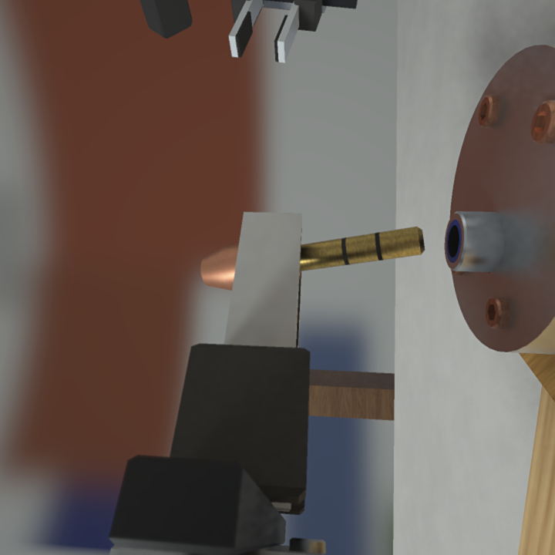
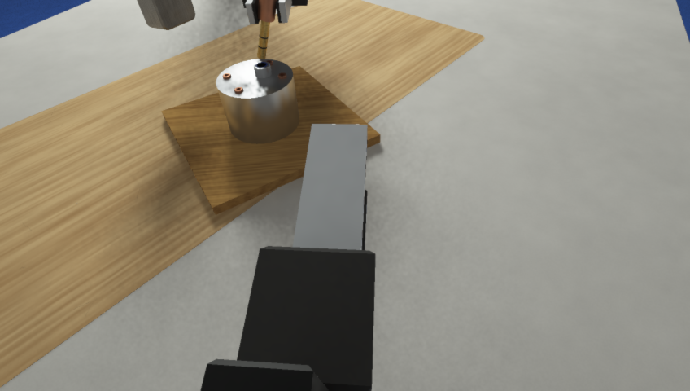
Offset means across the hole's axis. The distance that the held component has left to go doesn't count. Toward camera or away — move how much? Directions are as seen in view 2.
1.1 mm away from the camera.
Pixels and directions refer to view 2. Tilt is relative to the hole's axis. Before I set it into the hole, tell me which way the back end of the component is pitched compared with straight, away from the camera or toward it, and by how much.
Toward the camera by 5°
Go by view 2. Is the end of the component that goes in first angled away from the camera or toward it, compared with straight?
away
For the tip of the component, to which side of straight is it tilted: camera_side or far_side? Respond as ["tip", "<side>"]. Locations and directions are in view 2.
["tip", "far_side"]
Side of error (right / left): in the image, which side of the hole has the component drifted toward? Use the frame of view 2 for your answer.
Right
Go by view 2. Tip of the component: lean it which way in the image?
Right
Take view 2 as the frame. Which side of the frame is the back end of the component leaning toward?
Right
